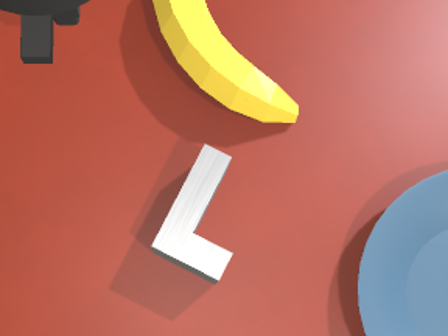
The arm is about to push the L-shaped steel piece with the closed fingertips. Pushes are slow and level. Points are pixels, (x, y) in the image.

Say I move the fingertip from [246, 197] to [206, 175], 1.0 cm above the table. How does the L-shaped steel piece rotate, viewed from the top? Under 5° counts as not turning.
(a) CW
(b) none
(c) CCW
c
